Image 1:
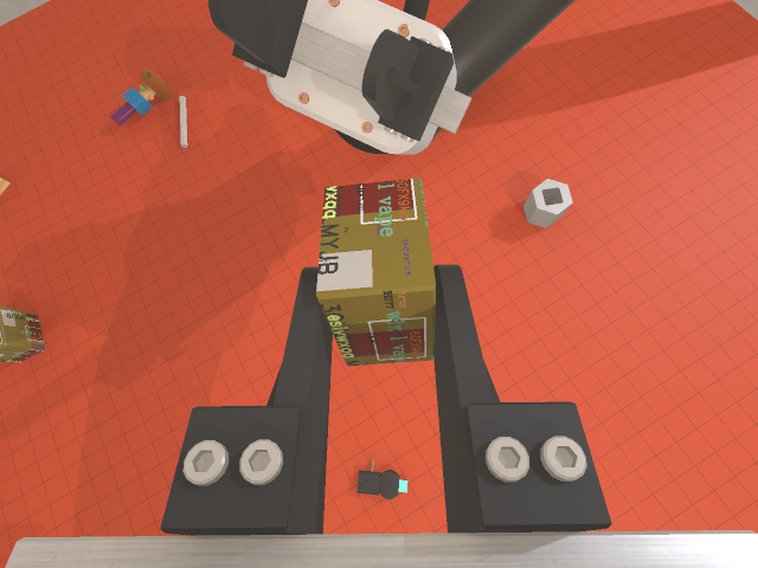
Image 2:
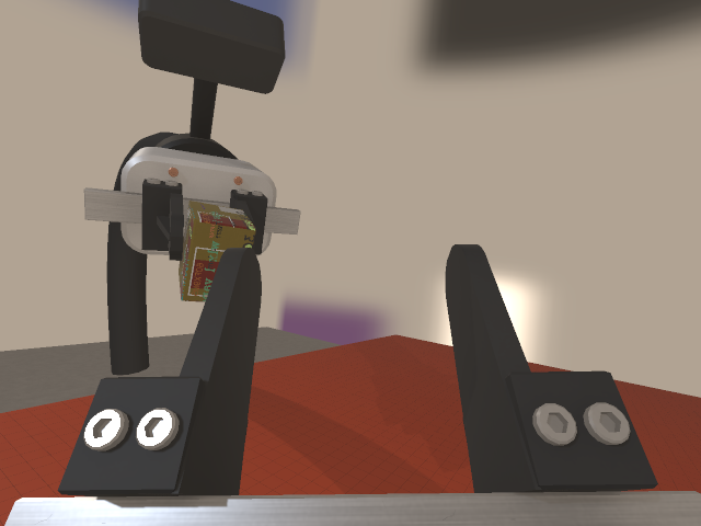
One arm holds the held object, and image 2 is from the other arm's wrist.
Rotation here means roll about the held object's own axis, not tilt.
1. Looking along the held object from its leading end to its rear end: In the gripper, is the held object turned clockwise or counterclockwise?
Clockwise

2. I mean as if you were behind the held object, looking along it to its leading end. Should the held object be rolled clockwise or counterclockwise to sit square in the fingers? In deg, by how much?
Clockwise, 5.2°

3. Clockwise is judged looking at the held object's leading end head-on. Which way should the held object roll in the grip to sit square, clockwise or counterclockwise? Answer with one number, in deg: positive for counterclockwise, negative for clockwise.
5.2
